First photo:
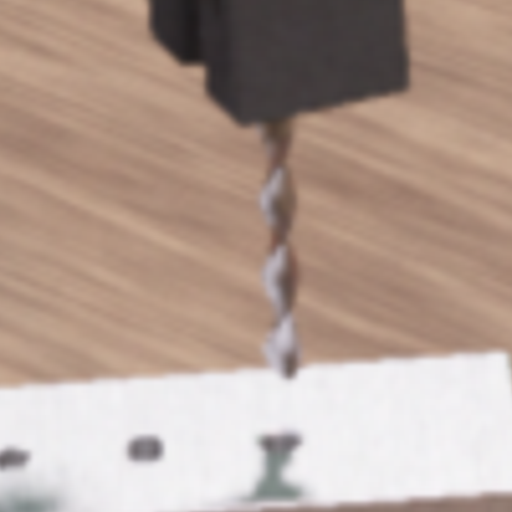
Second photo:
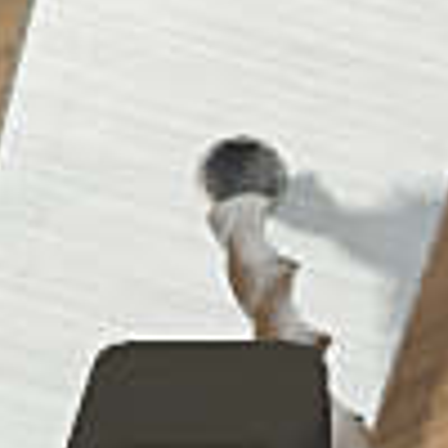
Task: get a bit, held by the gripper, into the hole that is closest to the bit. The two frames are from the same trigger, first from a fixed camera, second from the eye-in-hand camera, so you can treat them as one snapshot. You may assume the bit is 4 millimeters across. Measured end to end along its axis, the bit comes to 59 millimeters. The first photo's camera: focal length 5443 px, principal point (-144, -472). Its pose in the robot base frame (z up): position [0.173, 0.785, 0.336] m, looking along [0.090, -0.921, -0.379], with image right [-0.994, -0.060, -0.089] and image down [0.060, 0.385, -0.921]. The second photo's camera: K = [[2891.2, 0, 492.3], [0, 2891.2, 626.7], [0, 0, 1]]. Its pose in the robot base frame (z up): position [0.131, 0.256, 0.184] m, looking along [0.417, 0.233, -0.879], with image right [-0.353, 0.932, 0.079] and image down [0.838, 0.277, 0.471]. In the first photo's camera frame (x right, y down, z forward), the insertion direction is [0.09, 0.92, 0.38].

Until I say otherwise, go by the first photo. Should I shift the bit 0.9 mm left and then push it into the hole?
No. Swing the bit's rear end 8 degrees to the far side, pivoting on its leading end. Then make that move, and guide it straight in.
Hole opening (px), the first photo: (280, 439)
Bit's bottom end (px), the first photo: (283, 372)
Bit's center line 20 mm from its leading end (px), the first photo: (278, 224)
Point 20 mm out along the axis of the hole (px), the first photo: (268, 279)
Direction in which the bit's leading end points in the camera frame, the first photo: [0.07, 0.86, 0.50]
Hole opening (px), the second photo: (241, 179)
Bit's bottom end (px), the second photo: (239, 210)
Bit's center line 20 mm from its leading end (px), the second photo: (294, 347)
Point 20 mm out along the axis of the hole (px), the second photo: (242, 302)
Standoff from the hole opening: 8.2 mm
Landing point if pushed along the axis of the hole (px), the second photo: (239, 164)
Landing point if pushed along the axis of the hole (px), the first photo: (288, 437)
